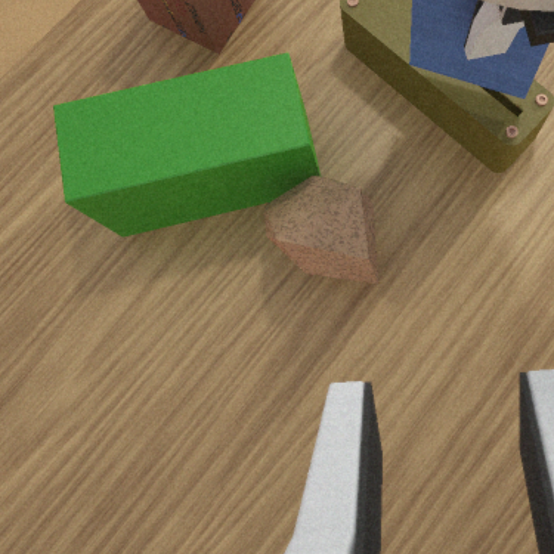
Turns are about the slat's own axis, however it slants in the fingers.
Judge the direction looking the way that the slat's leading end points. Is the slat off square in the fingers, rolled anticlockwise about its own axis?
No

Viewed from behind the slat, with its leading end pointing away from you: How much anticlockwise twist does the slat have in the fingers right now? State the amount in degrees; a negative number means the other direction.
-31
